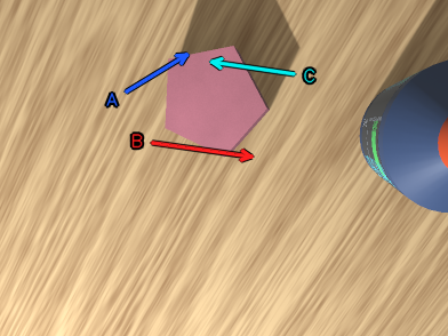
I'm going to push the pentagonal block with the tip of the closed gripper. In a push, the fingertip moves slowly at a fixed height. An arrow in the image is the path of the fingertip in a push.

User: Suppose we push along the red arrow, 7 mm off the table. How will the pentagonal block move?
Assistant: It slides, and turns counterclockwise by about 15° (seen from above).
